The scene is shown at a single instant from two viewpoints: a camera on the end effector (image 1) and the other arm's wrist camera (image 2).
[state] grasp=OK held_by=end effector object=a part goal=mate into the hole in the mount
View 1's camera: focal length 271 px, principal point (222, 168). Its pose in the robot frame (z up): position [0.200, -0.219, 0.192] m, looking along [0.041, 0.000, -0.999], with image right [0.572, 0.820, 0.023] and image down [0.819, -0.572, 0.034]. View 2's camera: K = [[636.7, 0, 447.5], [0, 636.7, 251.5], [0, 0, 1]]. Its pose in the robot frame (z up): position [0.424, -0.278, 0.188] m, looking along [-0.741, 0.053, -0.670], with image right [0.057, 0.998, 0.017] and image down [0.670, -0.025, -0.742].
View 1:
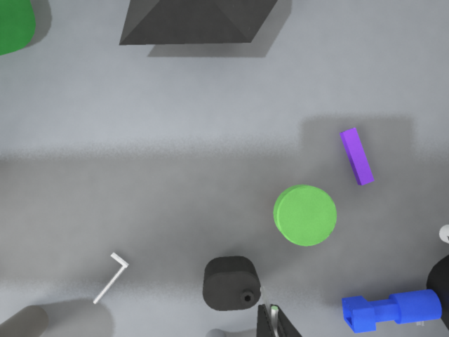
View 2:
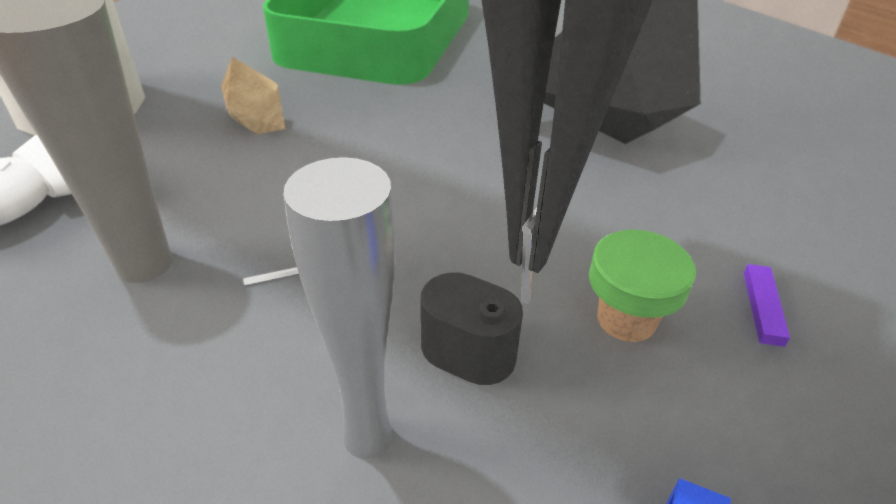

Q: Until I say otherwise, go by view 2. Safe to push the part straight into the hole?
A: Not yet. Tilt the part's rear end 4 degrees right and 6 degrees away from the camera, pivoting on its tip. Twist it 4 degrees counterclockwise, as seen from its rear end. Shift the part 11 mm left and 3 mm towards the camera. Then guide it straight in.
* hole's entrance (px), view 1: (247, 298)
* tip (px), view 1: (262, 288)
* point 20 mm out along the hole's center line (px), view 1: (252, 318)
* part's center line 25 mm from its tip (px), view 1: (270, 317)
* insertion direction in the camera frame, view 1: [-0.02, -0.03, 1.00]
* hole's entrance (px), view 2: (492, 307)
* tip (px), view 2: (525, 300)
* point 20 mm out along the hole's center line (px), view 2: (496, 263)
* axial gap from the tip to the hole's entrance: 2 mm
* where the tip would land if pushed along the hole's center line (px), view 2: (525, 304)
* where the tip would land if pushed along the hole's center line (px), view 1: (262, 286)

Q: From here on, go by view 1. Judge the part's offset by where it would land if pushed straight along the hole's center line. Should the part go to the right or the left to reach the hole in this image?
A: The left

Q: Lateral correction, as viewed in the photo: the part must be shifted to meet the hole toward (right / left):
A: Left
